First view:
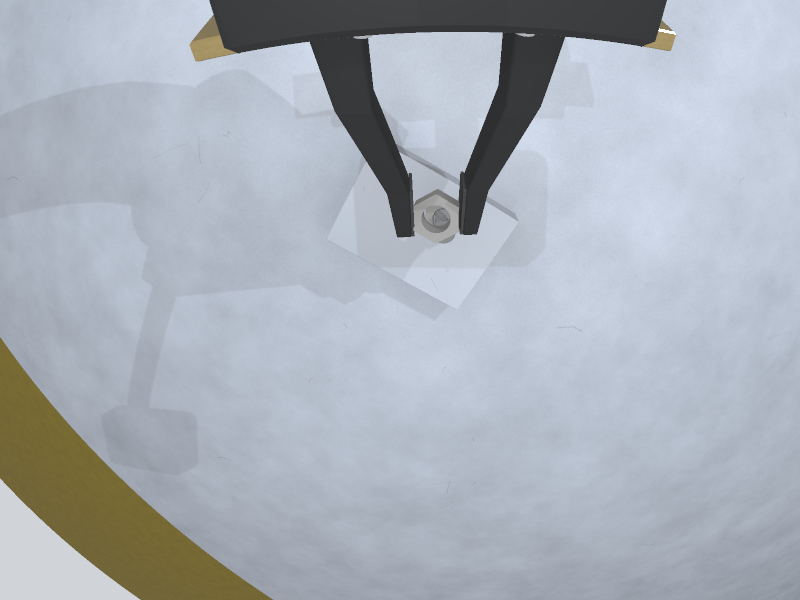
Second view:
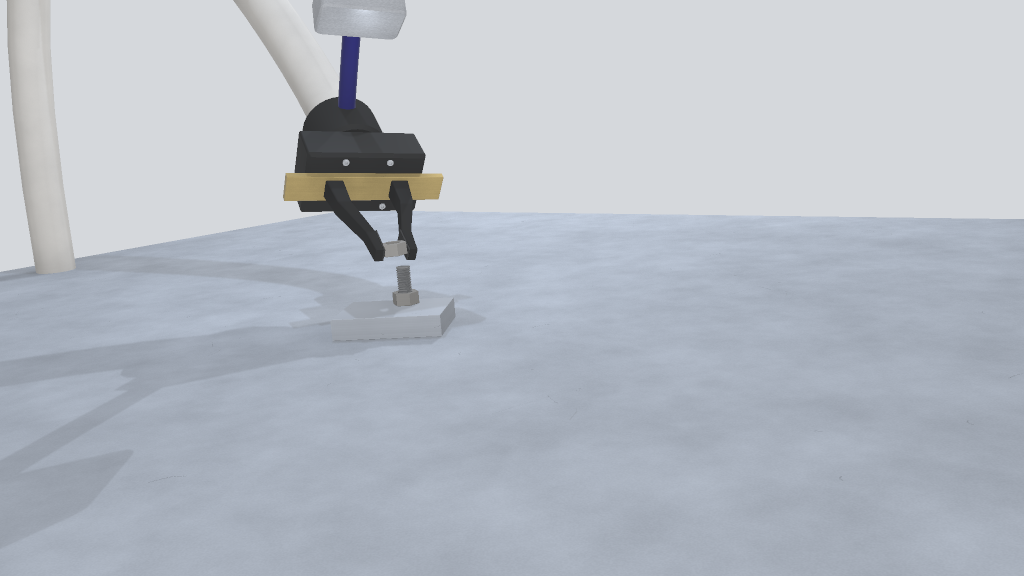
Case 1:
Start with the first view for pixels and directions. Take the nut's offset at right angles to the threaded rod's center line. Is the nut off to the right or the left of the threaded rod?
It's off to the left.

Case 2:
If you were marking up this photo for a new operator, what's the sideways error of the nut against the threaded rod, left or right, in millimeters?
Left, 3 mm

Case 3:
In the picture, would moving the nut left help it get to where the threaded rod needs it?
No

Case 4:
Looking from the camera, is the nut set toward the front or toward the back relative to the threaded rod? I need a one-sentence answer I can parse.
It is set toward the front.
